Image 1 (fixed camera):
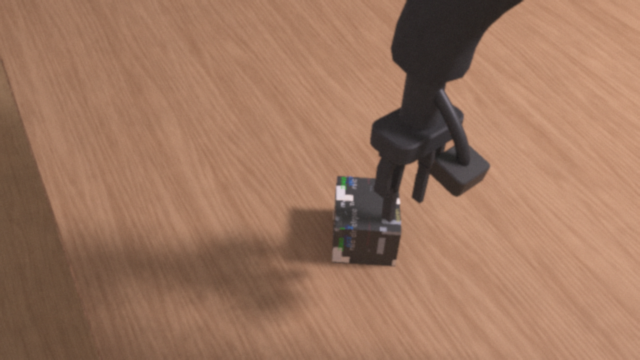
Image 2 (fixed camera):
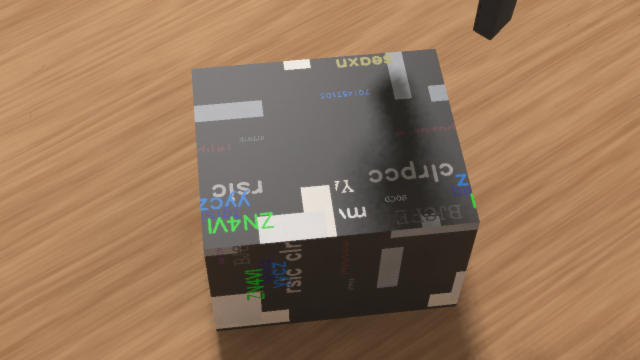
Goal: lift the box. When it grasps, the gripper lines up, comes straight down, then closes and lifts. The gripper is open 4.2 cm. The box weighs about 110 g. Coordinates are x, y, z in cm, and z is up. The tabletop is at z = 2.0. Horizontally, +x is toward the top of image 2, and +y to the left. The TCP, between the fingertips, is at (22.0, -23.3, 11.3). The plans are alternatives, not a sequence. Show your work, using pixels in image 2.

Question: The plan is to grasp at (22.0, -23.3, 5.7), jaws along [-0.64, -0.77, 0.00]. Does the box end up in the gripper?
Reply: Open fingertips: (374, 68) and (460, 122)
Their height above the table: 3.7 cm
Way in: clear.
The fingers overlap it by 2.3 cm from their tips.
They meet a corner or a slope.
That's too steep for friction to hold.
Answer: No.

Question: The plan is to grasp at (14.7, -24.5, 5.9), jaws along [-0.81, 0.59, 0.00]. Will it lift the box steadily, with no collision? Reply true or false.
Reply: Open fingertips: (433, 298) and (495, 214)
Their height above the table: 3.9 cm
Way in: clear.
The fingers overlap it by 2.1 cm from their tips.
They meet a corner or a slope.
That's too steep for friction to hold.
Answer: false
